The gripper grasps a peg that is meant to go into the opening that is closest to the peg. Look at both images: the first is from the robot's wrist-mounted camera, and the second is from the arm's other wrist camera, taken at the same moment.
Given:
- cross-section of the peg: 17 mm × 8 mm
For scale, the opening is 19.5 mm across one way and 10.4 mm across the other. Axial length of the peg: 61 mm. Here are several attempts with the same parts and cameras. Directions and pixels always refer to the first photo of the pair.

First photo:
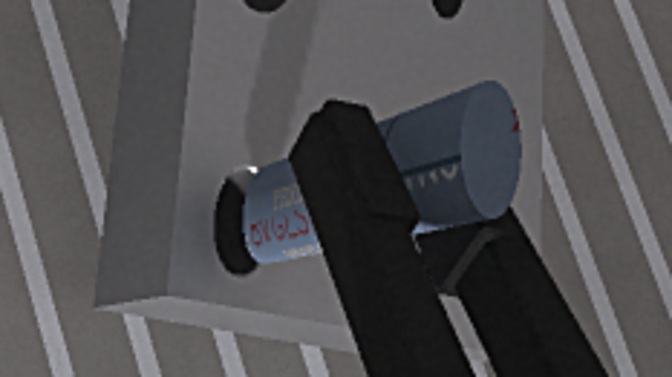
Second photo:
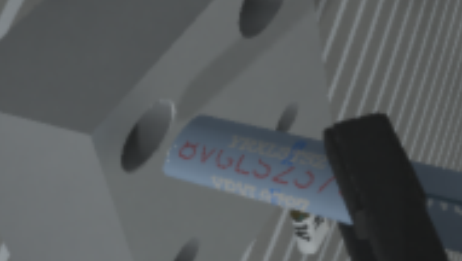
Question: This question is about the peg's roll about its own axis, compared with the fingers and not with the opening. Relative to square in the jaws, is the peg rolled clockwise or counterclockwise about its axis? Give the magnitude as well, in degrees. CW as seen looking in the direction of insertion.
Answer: 0°

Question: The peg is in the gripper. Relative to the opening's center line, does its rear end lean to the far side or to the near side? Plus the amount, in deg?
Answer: 0°

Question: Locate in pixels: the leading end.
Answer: (265, 214)

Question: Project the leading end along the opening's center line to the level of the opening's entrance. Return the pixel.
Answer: (243, 220)

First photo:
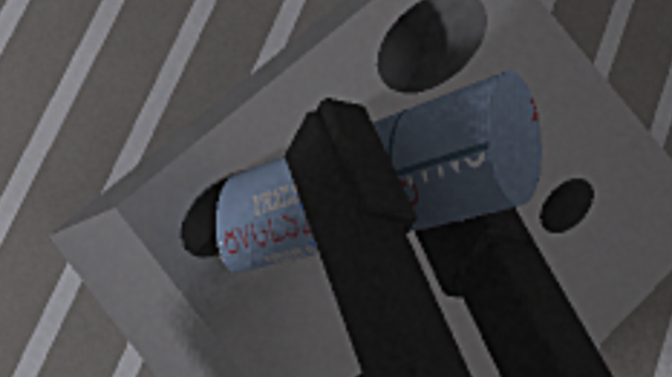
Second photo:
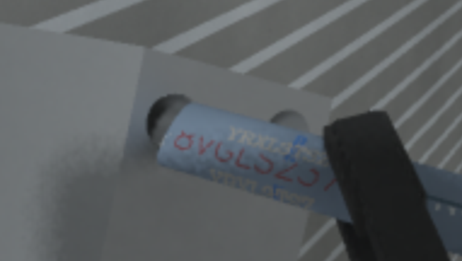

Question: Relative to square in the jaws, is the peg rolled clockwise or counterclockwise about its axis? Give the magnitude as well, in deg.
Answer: 0°

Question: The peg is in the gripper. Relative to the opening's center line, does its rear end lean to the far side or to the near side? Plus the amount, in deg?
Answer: Far side, 9°

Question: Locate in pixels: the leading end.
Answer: (237, 223)

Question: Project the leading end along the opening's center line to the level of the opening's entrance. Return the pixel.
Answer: (233, 224)

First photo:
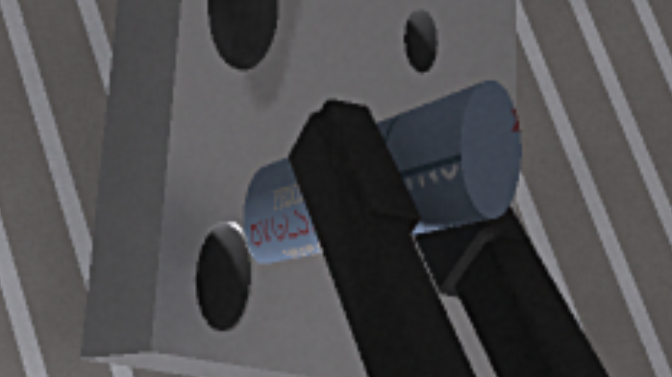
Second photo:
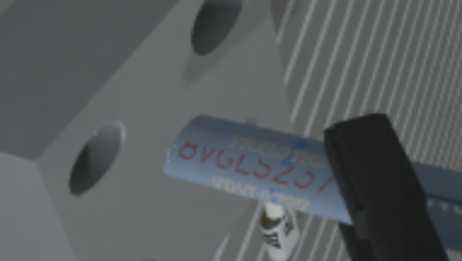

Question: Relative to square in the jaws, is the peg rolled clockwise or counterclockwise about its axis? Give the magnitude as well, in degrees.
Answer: 0°

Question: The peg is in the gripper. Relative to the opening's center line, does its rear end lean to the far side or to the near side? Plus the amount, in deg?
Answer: Near side, 1°

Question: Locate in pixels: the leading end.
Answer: (265, 214)

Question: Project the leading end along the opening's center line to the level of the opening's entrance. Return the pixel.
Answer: (226, 227)
